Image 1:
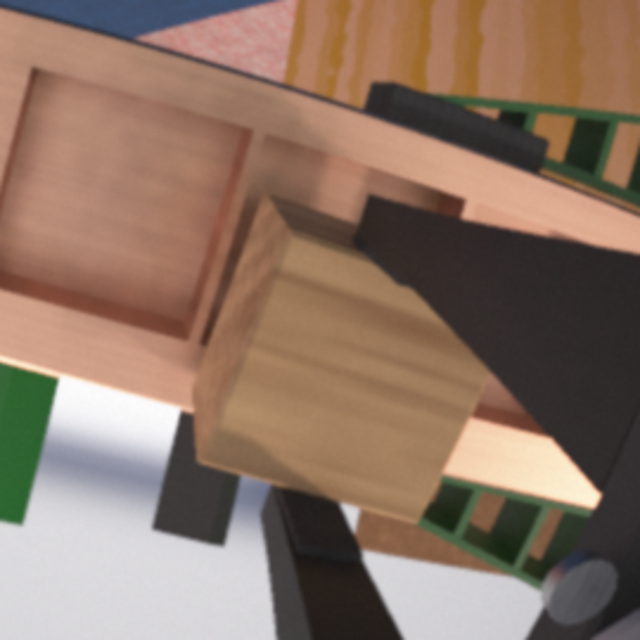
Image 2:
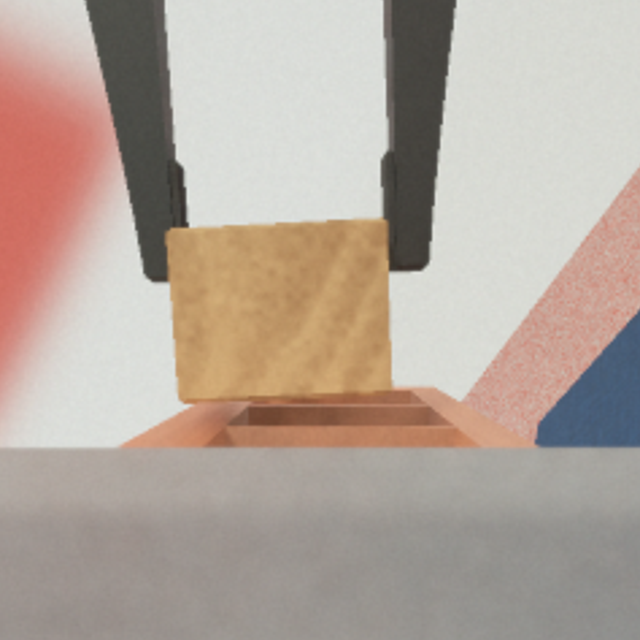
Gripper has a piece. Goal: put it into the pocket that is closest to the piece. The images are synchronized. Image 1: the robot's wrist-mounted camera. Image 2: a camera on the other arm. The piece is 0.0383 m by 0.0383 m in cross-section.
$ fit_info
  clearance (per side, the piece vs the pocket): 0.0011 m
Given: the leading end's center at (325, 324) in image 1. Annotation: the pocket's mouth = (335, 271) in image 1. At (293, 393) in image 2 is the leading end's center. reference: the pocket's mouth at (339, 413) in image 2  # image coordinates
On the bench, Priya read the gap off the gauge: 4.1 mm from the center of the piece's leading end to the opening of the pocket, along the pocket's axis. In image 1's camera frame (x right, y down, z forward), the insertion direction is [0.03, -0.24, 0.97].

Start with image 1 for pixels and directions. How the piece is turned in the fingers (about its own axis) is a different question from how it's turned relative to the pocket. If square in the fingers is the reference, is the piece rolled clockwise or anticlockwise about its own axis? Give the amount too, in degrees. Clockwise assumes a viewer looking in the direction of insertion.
Clockwise, 4°
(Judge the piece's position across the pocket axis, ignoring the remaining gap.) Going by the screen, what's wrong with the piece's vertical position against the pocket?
It's low
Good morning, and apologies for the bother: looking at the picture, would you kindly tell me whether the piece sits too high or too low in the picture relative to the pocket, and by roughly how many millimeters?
Too low, by 9 mm
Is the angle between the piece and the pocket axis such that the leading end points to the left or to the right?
Right
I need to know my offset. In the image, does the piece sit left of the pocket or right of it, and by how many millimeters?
Left of it, 2 mm
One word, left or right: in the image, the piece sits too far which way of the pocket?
left
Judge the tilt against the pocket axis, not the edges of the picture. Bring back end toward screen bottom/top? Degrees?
Toward screen top, 2°
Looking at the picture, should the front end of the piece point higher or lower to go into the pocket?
lower
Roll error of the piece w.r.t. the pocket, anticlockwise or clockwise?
Clockwise
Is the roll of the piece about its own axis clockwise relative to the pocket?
Yes
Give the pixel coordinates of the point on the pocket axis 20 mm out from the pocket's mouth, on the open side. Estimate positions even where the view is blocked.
(363, 299)
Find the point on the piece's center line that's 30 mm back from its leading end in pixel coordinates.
(361, 388)
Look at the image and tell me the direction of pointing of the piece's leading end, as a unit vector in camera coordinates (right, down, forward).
[0.06, -0.28, 0.96]
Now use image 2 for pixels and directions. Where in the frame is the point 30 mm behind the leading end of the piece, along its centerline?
(285, 238)
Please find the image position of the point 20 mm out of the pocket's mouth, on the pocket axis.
(339, 312)
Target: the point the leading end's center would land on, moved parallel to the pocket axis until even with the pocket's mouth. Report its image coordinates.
(293, 414)
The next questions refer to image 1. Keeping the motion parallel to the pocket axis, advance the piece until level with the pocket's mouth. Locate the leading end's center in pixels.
(321, 318)
